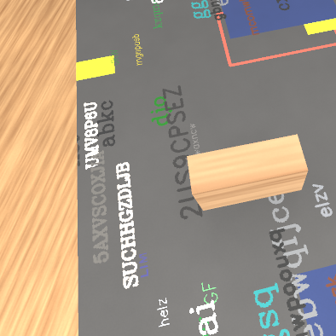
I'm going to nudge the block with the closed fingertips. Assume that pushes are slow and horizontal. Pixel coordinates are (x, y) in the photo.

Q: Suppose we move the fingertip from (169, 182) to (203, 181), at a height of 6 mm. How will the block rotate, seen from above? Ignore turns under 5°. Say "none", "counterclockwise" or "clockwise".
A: none
